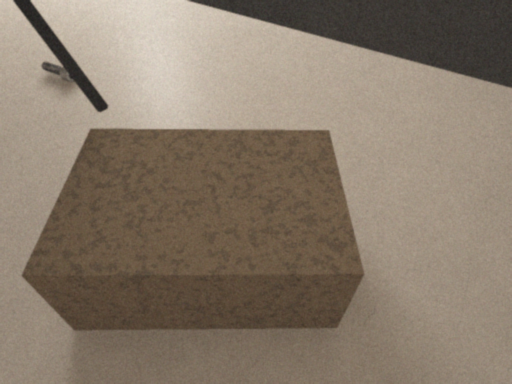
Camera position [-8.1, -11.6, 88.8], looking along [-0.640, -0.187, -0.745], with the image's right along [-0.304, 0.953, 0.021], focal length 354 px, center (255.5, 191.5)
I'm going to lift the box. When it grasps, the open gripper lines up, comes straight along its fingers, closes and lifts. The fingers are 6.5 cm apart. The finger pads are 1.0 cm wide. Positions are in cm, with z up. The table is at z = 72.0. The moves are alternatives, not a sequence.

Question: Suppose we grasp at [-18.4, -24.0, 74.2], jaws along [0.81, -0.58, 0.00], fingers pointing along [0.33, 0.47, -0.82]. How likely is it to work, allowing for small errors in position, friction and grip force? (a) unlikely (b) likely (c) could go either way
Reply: a

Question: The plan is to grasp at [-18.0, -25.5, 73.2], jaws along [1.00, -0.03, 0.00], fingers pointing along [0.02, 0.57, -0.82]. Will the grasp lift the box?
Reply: No.

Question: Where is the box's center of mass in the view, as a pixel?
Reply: [208, 224]
